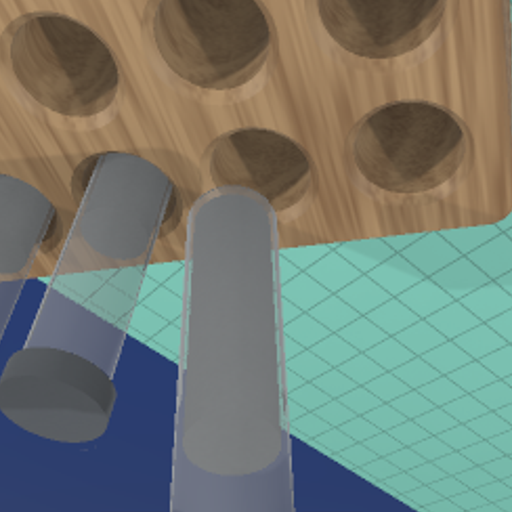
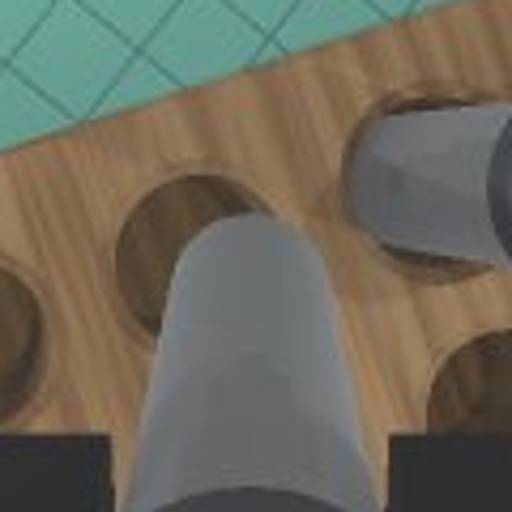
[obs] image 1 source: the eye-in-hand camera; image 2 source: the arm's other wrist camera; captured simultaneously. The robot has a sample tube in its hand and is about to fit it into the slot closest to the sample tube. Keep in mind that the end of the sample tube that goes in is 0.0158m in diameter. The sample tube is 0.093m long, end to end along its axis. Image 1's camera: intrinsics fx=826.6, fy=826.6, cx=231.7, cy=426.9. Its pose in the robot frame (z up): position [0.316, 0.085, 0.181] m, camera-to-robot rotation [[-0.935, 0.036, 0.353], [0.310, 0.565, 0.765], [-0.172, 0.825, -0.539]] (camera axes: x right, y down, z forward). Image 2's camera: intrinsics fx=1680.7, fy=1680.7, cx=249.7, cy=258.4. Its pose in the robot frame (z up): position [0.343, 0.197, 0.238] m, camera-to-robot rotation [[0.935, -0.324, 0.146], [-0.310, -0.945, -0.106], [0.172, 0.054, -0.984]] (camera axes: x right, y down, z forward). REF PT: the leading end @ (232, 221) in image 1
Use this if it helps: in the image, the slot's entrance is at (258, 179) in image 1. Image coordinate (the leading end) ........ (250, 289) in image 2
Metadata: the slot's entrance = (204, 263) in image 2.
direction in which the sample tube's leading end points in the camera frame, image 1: [0.00, -0.75, 0.66]
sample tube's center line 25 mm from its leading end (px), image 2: (250, 352)
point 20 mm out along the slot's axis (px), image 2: (234, 275)
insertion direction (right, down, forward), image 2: [-0.17, -0.05, 0.98]
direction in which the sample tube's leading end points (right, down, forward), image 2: [0.00, -0.20, 0.98]
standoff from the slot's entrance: 14.0 mm
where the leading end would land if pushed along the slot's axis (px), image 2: (228, 280)
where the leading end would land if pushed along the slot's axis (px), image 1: (245, 169)

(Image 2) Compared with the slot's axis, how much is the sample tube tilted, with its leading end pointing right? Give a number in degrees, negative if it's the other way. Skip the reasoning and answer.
10

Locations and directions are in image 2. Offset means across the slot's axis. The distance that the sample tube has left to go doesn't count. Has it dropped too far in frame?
Yes

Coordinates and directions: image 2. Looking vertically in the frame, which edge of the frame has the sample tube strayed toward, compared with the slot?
The bottom edge

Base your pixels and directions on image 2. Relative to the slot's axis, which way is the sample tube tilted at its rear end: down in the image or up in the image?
down

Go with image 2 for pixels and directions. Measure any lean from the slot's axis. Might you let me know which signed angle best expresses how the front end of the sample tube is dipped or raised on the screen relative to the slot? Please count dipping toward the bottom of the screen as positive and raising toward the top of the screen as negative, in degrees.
-8°

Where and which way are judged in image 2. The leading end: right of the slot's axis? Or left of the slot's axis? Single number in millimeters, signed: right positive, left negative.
2.6

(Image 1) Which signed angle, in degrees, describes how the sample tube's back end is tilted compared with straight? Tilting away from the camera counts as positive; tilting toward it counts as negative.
-10°

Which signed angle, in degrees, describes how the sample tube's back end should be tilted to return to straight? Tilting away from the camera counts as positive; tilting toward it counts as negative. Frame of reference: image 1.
+10°
